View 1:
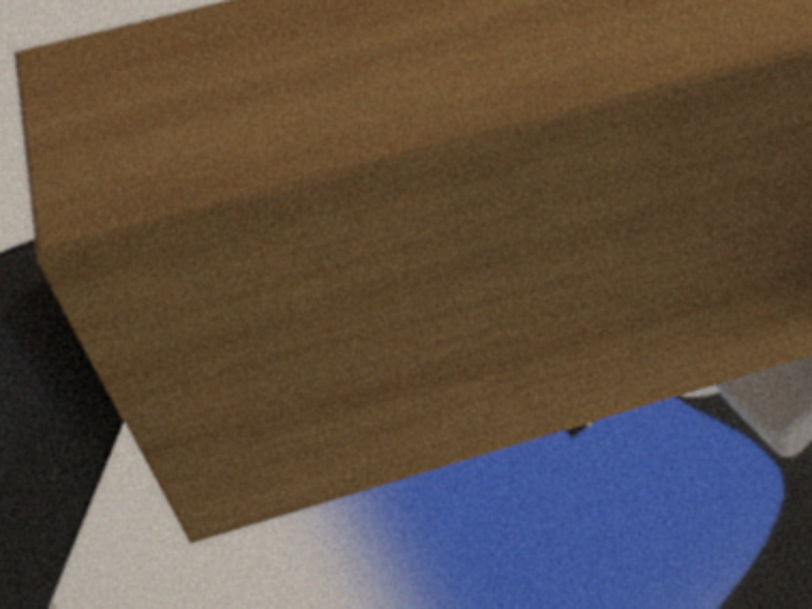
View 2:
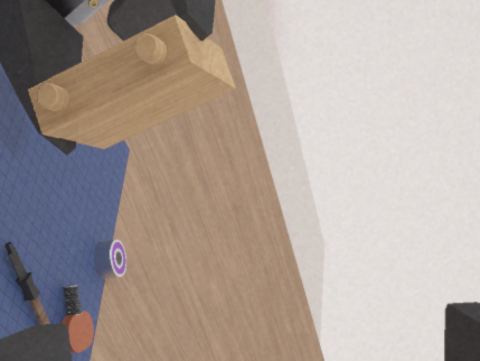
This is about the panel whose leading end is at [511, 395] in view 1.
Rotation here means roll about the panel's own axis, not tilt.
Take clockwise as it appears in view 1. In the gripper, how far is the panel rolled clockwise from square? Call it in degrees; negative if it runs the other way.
-15

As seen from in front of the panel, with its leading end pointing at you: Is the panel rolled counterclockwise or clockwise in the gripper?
Clockwise

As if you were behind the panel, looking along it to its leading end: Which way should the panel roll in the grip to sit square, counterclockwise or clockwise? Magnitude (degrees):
Clockwise, 15 degrees

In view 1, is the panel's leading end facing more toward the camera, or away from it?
Away

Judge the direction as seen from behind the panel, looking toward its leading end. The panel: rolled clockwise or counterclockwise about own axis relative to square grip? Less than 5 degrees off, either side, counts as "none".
Counterclockwise
